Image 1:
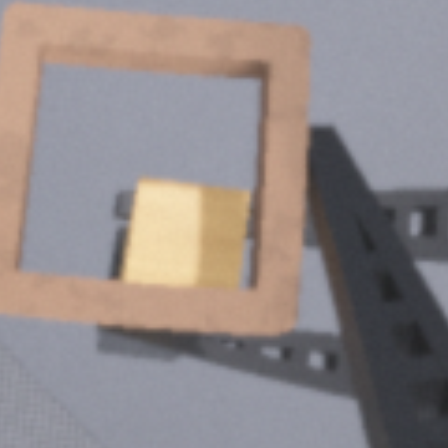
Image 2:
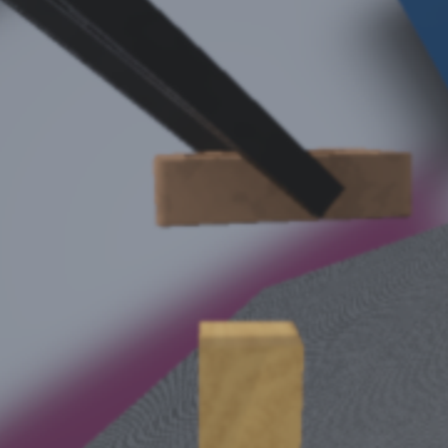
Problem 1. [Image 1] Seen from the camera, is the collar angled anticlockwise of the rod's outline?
Yes

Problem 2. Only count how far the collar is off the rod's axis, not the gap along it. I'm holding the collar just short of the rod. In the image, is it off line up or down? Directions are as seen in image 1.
up

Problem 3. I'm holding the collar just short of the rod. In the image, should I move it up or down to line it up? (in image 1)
down

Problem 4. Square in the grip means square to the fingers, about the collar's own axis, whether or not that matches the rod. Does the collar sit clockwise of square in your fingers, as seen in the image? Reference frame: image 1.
Yes

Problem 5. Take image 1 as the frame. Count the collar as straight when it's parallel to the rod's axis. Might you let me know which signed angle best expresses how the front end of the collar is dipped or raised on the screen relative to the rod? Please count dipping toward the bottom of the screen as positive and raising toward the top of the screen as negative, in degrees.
-2°

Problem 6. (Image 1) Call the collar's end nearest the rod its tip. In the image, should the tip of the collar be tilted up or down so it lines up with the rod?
down

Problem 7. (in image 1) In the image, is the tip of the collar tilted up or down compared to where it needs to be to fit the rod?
up

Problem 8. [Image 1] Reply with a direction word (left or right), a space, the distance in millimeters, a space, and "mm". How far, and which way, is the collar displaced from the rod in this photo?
left 6.8 mm
